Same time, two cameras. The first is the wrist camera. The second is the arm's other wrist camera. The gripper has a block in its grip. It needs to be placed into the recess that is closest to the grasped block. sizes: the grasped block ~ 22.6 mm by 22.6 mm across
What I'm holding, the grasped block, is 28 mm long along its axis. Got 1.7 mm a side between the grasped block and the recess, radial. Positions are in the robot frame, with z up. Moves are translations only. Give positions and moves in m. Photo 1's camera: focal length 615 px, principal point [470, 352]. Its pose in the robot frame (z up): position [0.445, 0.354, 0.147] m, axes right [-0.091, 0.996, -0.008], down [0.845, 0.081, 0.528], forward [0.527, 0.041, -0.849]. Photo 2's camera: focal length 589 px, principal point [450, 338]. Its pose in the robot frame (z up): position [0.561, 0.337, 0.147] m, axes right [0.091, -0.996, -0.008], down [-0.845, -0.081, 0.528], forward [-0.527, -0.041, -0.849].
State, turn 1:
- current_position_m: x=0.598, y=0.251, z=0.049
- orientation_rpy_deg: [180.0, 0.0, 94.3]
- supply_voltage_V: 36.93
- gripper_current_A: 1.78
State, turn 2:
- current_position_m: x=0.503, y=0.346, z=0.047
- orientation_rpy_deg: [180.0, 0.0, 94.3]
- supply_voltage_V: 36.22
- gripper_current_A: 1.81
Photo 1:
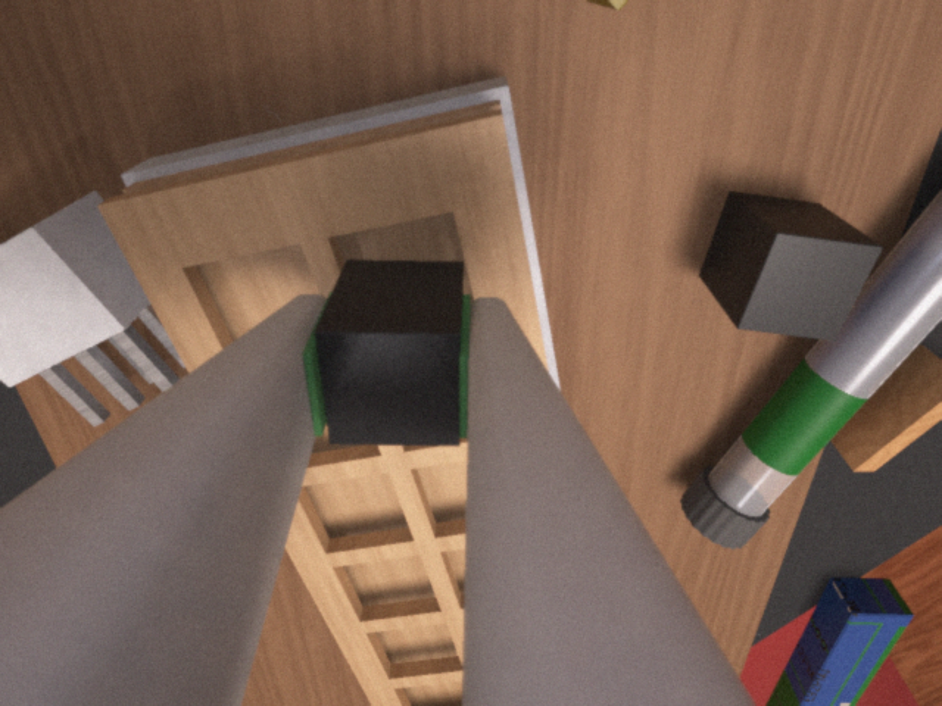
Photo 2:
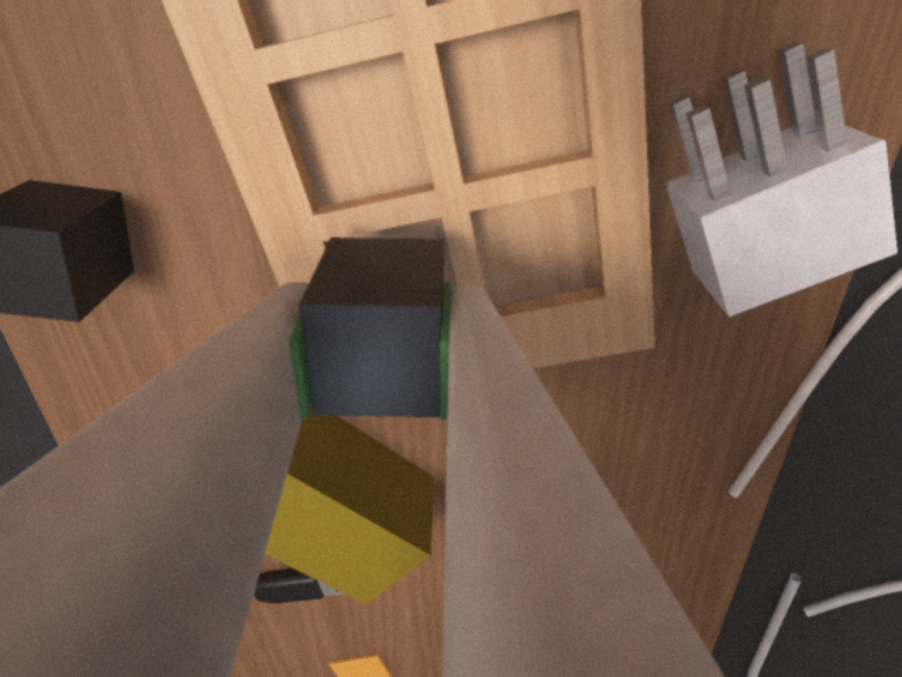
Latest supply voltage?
36.22 V
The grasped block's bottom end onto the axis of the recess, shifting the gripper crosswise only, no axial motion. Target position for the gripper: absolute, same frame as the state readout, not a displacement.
x=0.500, y=0.345, z=0.047
